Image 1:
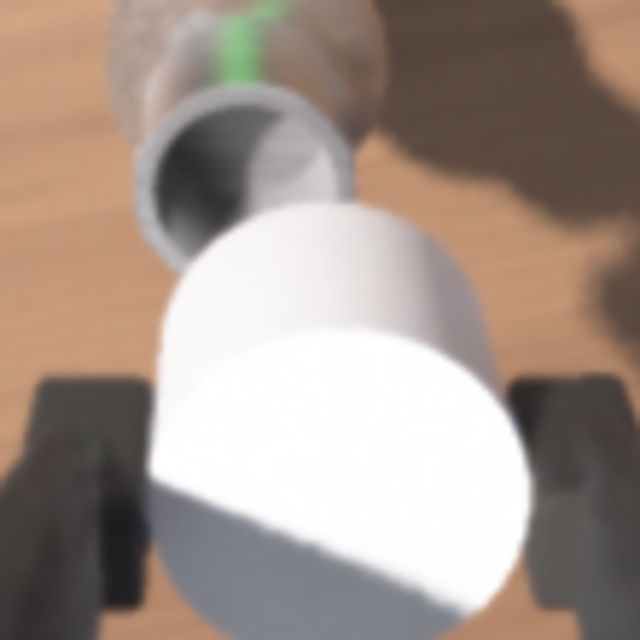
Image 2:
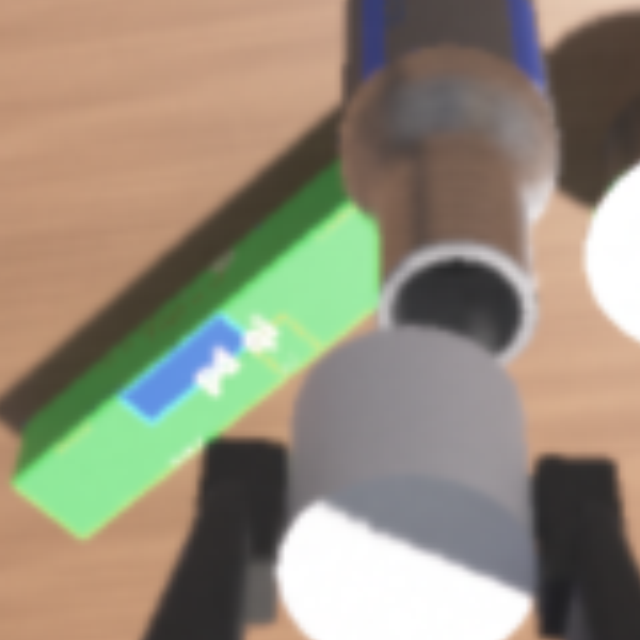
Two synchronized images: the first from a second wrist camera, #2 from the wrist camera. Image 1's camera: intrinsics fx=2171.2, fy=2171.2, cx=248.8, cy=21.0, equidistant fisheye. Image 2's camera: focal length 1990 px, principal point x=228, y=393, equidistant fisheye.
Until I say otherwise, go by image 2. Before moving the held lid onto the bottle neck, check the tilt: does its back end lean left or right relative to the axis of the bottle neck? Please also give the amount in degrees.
0°
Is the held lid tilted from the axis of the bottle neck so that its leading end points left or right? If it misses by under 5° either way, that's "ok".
ok
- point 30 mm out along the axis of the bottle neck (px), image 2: x=465, y=512
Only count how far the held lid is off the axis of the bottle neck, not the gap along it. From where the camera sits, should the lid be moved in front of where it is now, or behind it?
behind
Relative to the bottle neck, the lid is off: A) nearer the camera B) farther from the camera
A
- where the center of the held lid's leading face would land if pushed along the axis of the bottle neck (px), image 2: x=406, y=285
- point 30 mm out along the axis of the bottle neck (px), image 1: x=243, y=365
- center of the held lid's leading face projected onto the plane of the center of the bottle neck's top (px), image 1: x=315, y=231
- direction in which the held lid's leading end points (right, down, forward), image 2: [0.07, -0.58, 0.81]
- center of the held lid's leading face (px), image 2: x=408, y=421
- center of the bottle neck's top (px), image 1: x=244, y=192
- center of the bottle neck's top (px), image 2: x=456, y=314
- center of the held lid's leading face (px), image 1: x=325, y=354
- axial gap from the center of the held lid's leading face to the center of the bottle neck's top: 22 mm
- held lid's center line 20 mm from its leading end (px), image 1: x=337, y=504
